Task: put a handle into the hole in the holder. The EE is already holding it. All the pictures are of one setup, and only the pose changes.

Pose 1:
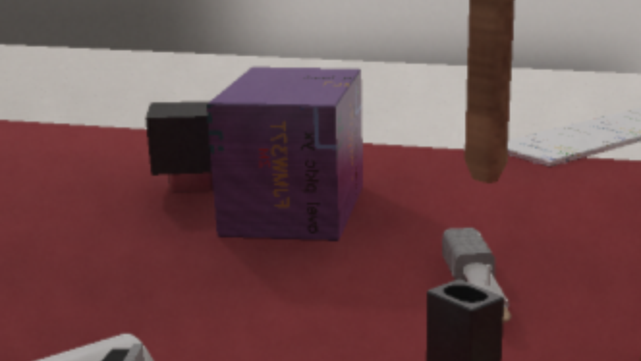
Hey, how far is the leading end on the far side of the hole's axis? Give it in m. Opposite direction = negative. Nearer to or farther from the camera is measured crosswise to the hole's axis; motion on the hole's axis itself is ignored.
-0.003

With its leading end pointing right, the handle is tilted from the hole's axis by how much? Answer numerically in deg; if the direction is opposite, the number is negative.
0
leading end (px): [484, 179]
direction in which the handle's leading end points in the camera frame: [0.00, 0.91, 0.41]

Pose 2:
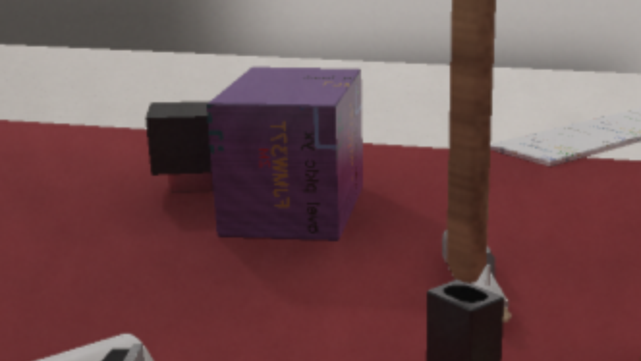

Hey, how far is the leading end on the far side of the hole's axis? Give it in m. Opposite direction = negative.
0.000

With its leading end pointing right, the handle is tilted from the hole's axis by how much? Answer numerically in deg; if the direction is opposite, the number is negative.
0
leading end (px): [465, 278]
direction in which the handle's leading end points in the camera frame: [0.00, 0.91, 0.41]
